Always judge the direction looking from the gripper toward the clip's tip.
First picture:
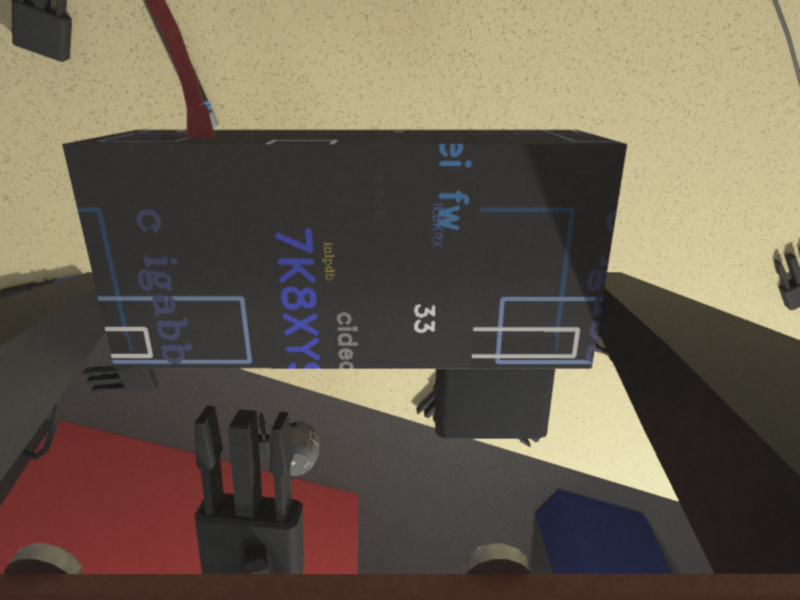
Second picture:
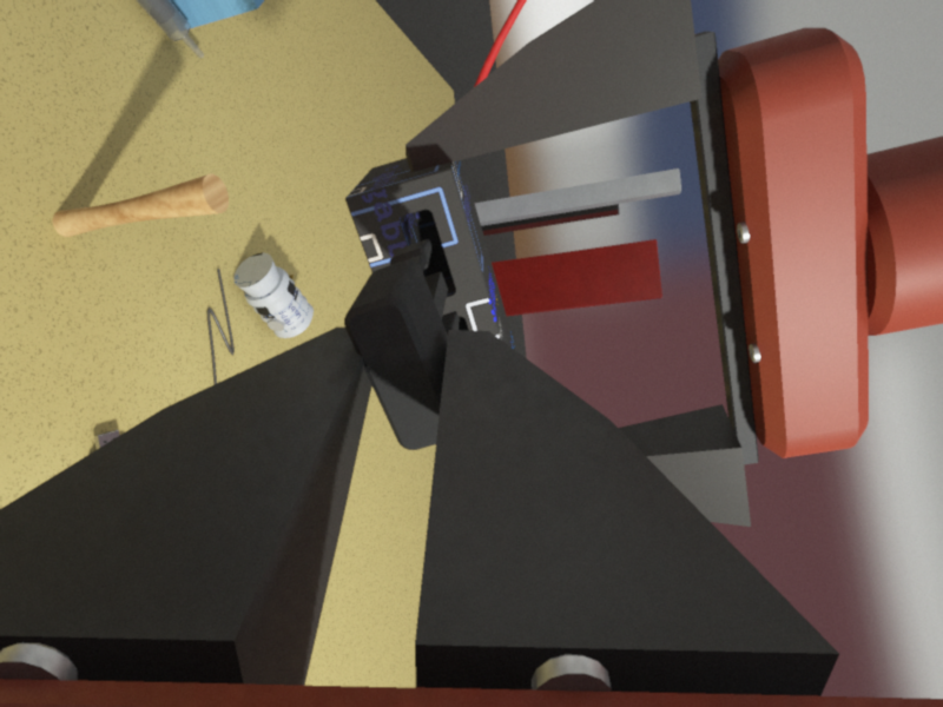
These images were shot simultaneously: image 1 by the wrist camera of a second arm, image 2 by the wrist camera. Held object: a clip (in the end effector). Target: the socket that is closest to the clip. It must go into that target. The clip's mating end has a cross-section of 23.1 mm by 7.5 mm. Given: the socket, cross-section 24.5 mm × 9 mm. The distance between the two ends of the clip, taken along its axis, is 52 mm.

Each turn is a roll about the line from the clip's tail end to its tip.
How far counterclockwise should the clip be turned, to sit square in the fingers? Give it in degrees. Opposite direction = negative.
-21

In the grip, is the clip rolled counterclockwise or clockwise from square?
Counterclockwise
